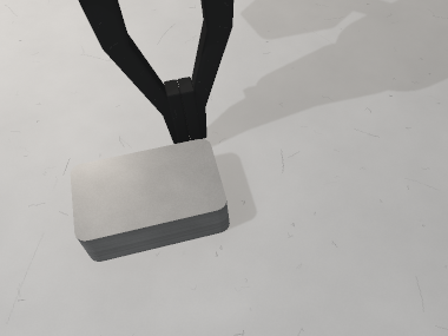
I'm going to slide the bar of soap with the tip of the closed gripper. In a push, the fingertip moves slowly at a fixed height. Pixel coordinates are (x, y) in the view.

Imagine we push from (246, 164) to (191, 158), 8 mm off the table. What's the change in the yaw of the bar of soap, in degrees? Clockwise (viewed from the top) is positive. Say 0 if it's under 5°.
-22
